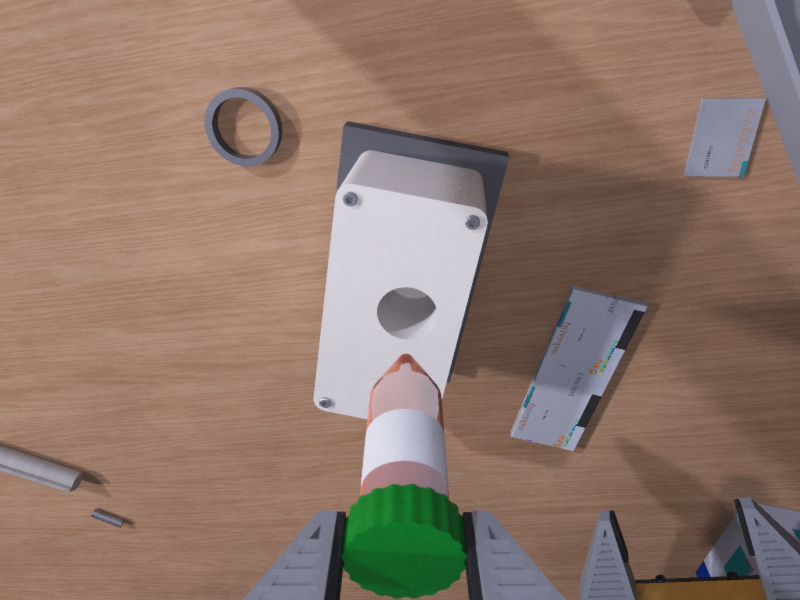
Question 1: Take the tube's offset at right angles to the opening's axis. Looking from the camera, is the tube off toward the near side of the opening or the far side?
Far side
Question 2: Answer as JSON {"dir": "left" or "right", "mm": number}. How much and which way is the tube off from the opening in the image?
{"dir": "right", "mm": 2.5}
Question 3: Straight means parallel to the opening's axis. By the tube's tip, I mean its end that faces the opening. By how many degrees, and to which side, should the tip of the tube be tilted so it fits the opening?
5° to the right
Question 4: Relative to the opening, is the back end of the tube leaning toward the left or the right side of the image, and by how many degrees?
Toward the right side, 5 degrees
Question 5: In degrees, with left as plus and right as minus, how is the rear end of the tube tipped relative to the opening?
-5°
